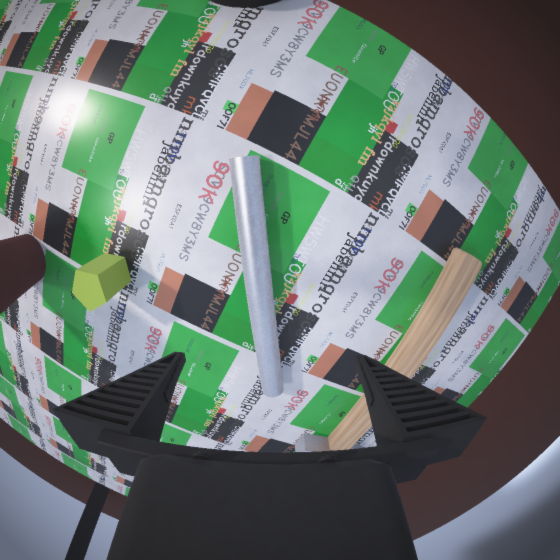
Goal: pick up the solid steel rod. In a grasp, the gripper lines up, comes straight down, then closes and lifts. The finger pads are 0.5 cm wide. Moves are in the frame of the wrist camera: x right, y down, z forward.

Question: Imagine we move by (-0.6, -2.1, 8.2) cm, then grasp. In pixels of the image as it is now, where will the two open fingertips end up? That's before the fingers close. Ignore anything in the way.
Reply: (213, 300) and (319, 302)

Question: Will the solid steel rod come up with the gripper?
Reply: Yes
